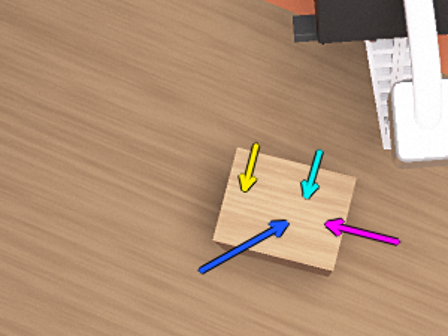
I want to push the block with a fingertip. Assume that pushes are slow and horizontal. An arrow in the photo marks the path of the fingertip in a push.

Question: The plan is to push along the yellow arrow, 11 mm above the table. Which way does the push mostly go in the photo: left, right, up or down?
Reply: down

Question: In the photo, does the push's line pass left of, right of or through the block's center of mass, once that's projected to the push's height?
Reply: Left of it

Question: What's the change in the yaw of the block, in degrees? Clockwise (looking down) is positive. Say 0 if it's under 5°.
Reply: -15
